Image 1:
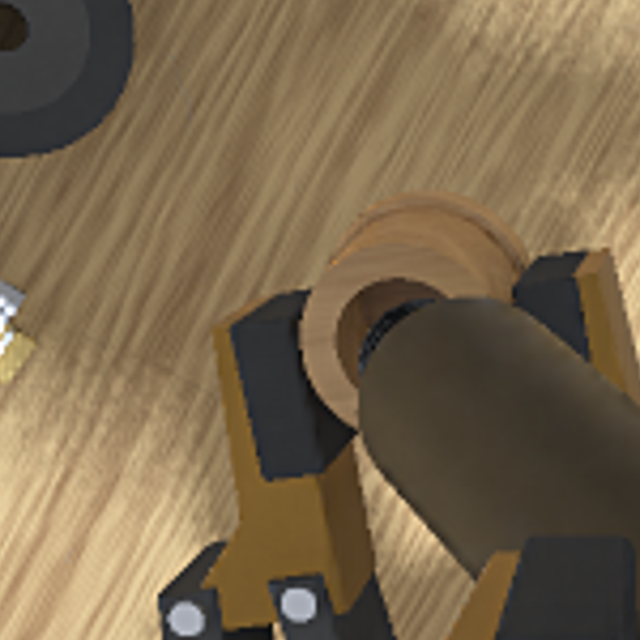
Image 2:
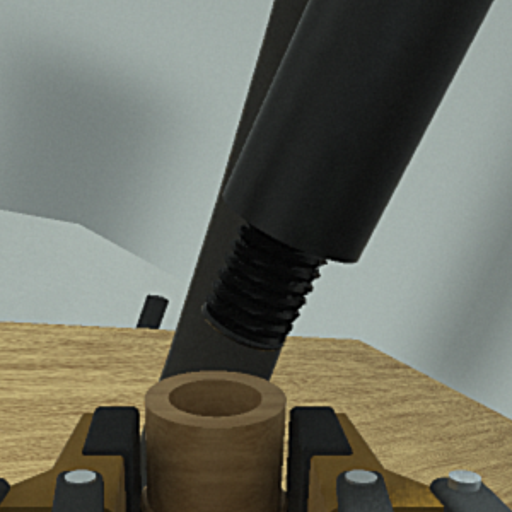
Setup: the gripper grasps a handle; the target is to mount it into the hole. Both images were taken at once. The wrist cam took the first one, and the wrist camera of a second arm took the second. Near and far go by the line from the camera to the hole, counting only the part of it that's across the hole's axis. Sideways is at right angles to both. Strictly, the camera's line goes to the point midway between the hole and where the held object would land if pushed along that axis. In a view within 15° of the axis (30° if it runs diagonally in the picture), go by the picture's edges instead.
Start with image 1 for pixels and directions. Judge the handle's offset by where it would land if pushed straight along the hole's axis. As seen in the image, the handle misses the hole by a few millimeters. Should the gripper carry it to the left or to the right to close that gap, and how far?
To the left, 2.9 mm
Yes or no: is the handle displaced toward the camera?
Yes
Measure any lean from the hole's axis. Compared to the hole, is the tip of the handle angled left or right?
Left.
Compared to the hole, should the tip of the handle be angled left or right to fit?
Right.
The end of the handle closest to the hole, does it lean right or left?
It leans left.
